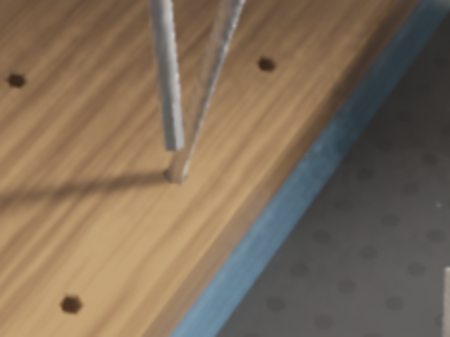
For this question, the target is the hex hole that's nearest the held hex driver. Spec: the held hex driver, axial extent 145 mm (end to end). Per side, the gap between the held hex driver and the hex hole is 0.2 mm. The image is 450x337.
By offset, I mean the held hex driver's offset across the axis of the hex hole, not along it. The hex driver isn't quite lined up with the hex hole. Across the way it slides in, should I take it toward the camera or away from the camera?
toward
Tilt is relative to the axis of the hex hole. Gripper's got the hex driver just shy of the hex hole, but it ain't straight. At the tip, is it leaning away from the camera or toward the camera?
Toward
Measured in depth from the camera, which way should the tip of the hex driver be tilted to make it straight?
Away from the camera
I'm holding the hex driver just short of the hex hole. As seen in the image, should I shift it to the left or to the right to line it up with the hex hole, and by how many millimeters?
To the left, 8.7 mm
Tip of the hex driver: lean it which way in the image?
Left
